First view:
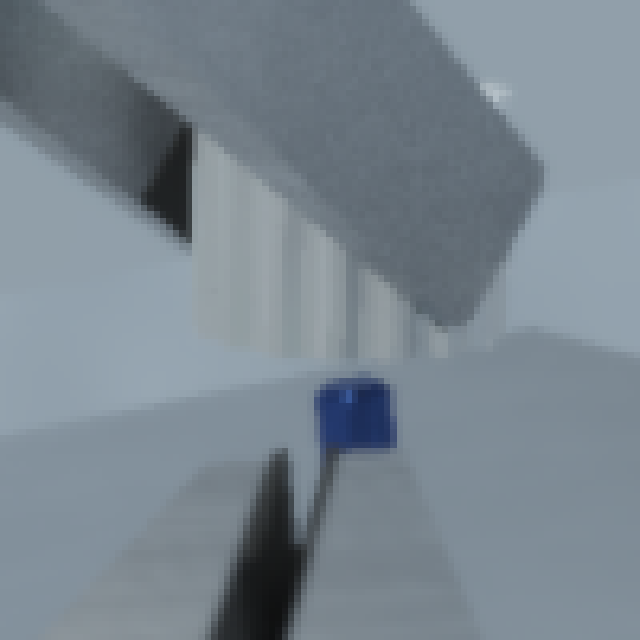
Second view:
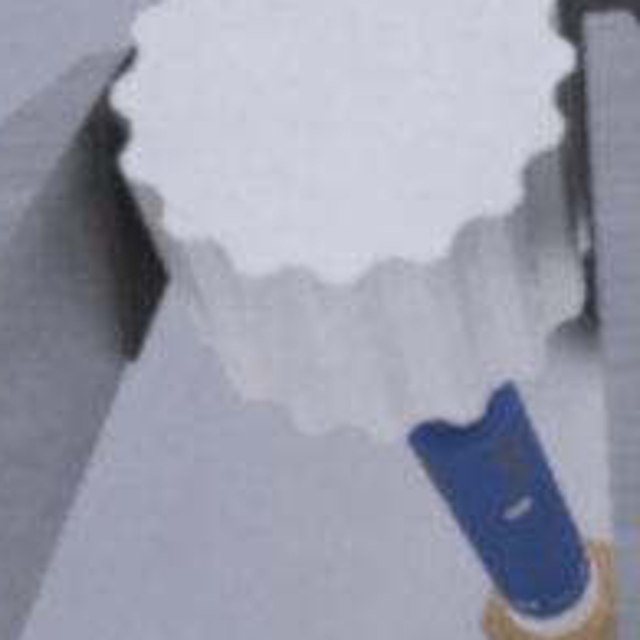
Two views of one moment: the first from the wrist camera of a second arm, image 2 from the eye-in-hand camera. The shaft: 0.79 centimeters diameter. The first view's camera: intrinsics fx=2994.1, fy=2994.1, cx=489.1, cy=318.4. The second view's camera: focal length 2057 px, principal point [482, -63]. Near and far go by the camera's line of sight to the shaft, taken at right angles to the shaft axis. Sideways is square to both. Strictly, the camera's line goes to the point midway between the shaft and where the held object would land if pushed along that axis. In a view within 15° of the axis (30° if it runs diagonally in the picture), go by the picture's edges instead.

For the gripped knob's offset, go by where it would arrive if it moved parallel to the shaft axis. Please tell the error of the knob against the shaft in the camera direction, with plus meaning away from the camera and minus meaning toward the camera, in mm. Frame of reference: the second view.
-1 mm
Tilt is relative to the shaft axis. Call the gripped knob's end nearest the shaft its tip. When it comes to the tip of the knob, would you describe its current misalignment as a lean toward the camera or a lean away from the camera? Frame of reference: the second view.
Toward
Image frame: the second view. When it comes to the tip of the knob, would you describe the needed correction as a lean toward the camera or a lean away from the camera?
Away
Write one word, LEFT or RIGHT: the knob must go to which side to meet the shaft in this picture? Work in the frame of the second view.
LEFT
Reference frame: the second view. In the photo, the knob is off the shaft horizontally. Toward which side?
The right side
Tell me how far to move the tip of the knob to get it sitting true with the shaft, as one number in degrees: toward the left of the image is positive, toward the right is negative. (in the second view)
-6°
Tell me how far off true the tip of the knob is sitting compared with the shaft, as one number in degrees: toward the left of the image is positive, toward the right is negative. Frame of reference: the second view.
6°
